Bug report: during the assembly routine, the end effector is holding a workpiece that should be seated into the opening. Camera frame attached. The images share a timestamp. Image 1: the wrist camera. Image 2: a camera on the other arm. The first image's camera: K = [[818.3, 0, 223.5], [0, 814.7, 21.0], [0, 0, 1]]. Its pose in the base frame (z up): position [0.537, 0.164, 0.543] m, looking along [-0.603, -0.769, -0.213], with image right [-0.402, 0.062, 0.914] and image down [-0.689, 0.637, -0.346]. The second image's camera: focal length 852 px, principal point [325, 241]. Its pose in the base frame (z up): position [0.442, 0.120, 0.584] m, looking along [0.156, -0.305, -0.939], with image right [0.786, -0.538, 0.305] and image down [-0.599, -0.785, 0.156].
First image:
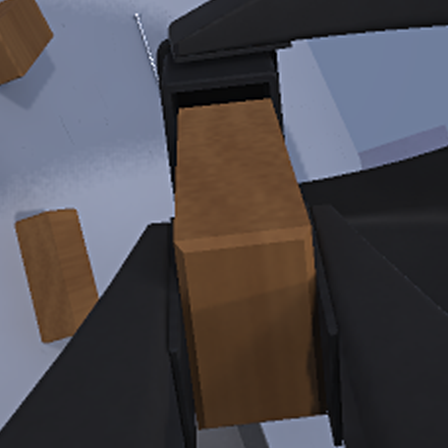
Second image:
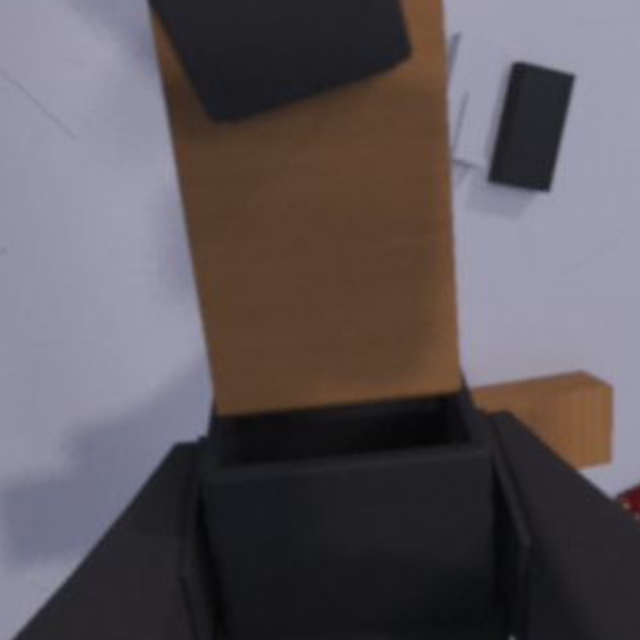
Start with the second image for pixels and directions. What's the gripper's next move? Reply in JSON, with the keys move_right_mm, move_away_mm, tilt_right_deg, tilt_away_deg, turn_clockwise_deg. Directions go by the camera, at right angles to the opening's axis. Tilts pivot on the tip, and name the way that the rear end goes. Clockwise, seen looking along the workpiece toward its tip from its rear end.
{"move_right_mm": 0.0, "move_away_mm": 0.4, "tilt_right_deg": 0, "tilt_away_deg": 0, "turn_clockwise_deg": 0}
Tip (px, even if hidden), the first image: [231, 169]
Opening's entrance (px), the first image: [227, 158]
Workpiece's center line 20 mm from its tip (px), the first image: [240, 232]
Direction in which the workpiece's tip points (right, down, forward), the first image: [-0.04, -0.22, 0.97]
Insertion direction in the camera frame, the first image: [-0.04, -0.21, 0.98]
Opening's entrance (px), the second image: [340, 409]
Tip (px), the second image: [336, 371]
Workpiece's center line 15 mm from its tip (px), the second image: [320, 224]
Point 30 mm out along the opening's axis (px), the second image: [310, 105]
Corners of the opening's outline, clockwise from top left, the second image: [227, 381], [445, 360], [473, 443], [215, 468]
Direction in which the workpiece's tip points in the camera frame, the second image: [0.10, 0.93, 0.37]
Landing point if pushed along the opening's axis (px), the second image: [340, 412]
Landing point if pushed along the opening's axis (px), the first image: [230, 158]
